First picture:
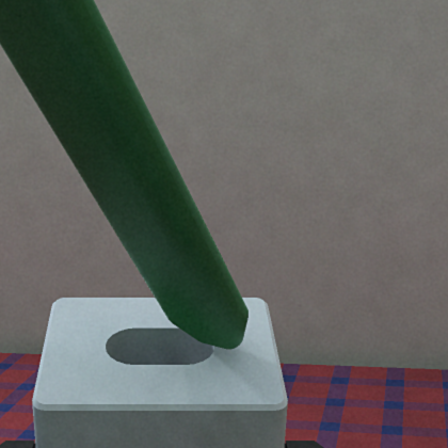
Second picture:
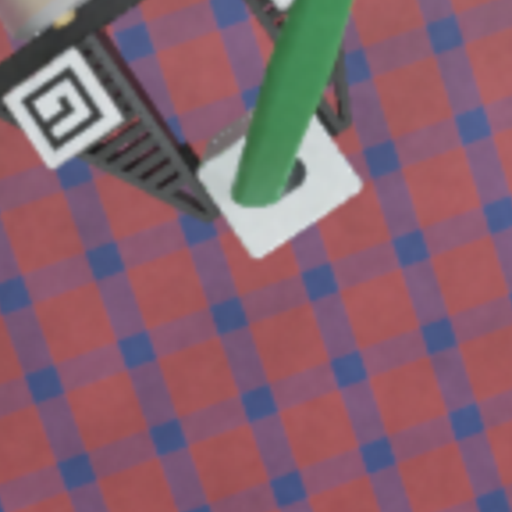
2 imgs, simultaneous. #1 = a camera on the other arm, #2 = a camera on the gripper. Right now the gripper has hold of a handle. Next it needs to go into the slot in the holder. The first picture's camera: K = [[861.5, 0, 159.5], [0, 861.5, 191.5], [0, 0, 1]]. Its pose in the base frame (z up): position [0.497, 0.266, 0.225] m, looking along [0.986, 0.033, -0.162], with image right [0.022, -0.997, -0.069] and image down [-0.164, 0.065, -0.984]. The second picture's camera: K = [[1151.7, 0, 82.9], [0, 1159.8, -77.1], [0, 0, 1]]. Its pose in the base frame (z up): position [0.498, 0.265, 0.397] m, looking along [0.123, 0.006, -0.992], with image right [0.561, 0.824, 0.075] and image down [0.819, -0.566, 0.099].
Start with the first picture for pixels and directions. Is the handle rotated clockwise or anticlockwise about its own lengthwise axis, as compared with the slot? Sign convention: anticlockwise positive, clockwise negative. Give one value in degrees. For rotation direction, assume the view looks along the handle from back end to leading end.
-32.7
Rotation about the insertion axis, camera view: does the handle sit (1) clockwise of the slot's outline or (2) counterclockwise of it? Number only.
1
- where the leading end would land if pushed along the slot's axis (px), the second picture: (252, 200)
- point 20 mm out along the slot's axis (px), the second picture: (281, 195)
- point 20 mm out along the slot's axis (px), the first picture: (160, 165)
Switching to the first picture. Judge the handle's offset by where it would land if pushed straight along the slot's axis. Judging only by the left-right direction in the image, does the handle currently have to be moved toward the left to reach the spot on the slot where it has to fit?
Yes
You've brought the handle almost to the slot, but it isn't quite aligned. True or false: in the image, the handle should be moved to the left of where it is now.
True
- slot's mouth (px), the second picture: (278, 179)
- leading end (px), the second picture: (252, 201)
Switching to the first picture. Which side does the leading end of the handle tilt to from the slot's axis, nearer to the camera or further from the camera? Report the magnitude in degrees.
further, 20.2°
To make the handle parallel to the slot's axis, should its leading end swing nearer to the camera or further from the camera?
nearer
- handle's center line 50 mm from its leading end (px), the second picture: (292, 86)
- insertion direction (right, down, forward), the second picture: [0.14, 0.09, 0.99]
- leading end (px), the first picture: (219, 335)
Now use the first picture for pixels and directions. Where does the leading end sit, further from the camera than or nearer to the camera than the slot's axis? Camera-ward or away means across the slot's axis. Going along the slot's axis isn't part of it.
further
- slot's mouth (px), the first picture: (160, 345)
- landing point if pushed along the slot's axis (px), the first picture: (219, 343)
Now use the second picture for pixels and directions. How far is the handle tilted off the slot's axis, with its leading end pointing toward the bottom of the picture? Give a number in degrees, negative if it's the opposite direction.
+27.2
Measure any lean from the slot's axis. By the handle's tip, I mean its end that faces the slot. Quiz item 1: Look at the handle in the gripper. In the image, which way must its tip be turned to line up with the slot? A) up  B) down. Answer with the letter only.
A
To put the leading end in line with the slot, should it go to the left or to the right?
right
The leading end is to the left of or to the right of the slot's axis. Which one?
left
